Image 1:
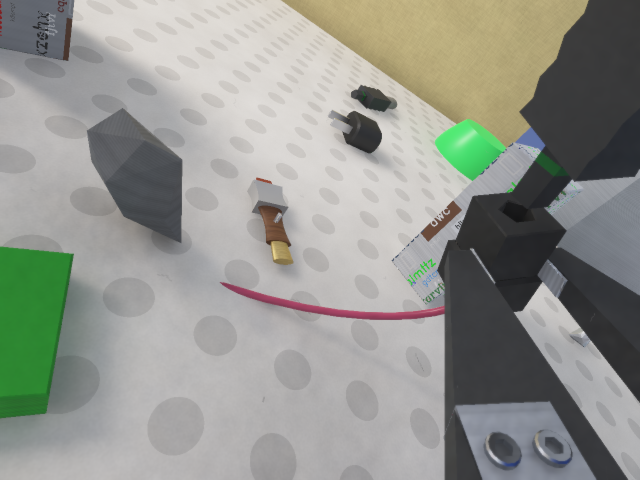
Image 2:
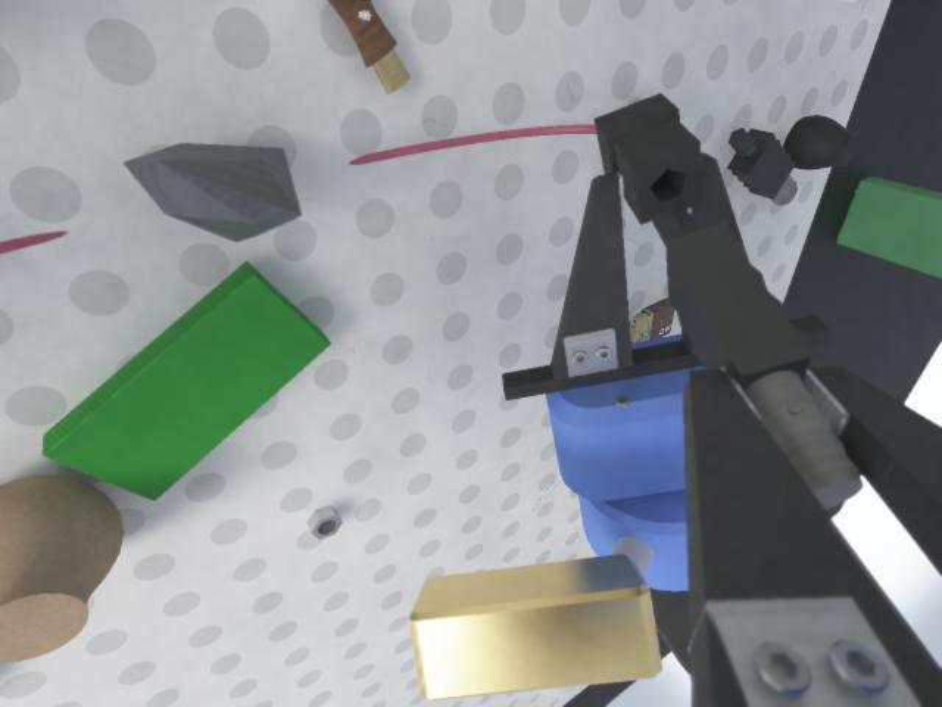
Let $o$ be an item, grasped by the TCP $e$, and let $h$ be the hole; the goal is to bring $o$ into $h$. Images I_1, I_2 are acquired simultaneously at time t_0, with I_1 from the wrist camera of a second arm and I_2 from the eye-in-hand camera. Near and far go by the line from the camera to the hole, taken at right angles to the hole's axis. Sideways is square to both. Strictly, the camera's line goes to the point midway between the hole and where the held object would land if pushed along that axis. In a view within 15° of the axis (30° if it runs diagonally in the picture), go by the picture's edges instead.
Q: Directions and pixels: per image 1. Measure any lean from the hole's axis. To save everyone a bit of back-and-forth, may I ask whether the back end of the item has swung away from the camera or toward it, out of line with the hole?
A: Toward

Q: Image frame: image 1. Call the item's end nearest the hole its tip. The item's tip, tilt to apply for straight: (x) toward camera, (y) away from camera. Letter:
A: x

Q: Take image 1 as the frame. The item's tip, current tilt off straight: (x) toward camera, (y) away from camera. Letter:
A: y

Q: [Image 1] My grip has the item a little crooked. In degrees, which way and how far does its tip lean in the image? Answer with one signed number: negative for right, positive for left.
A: 8°

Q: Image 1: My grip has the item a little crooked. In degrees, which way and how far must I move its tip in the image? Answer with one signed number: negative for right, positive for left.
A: -8°

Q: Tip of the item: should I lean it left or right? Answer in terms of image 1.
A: Right.

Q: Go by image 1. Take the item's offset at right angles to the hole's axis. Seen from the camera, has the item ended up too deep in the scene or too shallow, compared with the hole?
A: Too shallow

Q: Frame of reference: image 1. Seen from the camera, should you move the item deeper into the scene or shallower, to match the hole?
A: Deeper
